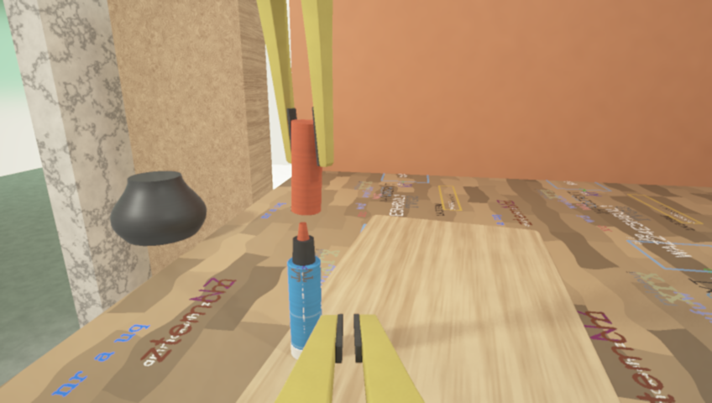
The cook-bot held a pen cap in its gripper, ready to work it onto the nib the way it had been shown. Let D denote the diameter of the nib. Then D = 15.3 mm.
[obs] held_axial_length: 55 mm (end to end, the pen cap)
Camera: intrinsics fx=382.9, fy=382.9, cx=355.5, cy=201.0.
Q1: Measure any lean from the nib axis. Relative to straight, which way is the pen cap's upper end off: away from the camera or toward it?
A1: Its upper end is off toward the camera.
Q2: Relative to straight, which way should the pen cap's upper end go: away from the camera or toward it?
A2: Its upper end should go away from the camera.
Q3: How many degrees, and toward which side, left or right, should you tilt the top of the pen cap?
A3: 2 degrees, left
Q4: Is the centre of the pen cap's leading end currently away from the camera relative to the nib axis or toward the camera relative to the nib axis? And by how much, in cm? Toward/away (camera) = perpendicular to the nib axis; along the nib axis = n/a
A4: away, 0.12 cm
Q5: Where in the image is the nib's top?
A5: (302, 223)
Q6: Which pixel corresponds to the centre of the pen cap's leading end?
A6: (306, 210)
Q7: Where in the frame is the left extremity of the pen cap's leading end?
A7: (291, 210)
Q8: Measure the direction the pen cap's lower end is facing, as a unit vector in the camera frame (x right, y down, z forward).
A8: [-0.06, 0.94, 0.33]
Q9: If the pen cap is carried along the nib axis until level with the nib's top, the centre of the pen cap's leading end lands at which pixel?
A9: (306, 222)
